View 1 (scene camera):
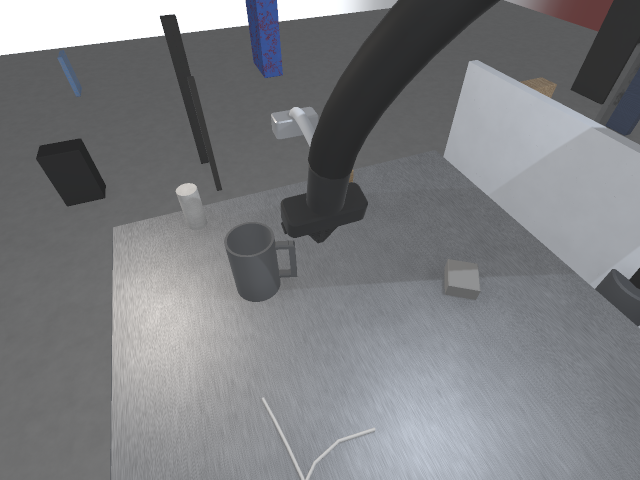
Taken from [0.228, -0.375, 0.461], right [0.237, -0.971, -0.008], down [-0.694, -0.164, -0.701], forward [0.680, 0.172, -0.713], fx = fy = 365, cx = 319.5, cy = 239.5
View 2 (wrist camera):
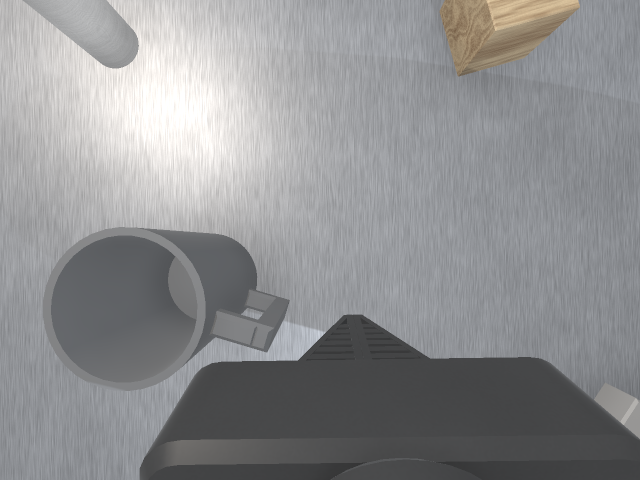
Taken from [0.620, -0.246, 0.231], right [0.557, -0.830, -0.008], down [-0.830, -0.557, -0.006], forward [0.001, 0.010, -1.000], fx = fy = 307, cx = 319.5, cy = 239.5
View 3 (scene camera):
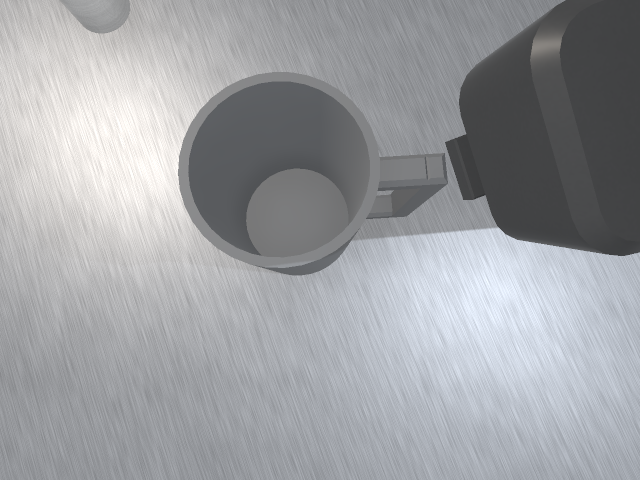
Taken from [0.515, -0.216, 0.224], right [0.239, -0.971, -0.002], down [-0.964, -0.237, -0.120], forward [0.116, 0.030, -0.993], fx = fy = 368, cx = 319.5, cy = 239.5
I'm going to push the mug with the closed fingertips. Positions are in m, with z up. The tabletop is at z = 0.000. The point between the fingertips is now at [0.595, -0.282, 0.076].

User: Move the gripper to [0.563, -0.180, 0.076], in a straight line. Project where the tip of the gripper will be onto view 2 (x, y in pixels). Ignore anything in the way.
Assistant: [151, 262]

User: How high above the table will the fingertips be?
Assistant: 0.076 m

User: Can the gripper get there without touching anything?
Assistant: No
